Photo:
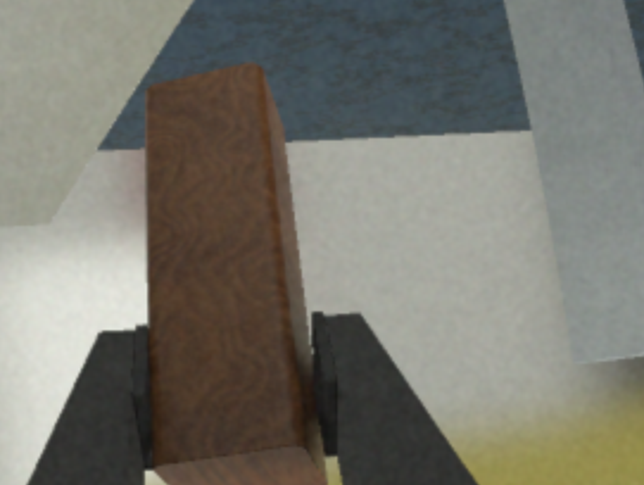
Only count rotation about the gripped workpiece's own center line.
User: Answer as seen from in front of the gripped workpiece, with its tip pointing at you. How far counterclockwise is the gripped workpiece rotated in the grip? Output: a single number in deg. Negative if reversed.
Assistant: -13
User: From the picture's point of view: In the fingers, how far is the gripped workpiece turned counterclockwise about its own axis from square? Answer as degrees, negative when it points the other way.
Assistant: 13
